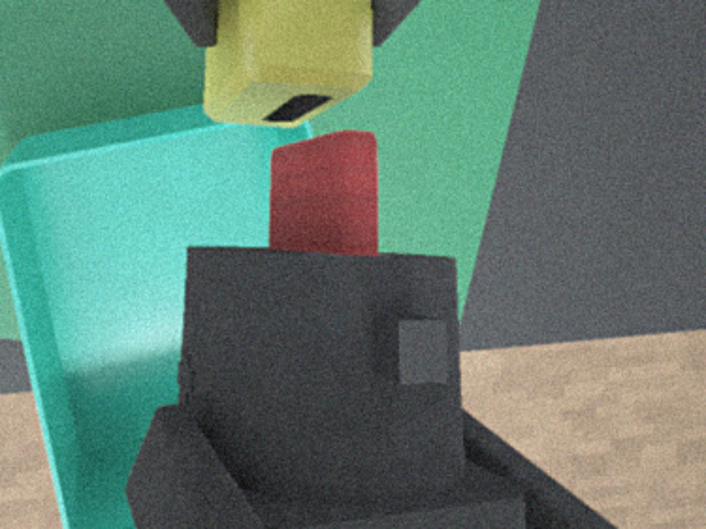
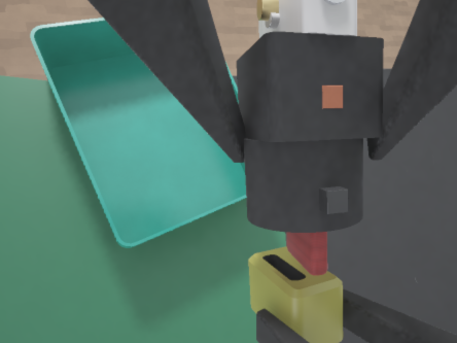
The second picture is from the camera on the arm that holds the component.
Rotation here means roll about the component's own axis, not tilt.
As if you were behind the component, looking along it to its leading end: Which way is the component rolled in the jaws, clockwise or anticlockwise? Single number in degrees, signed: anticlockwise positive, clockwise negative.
19
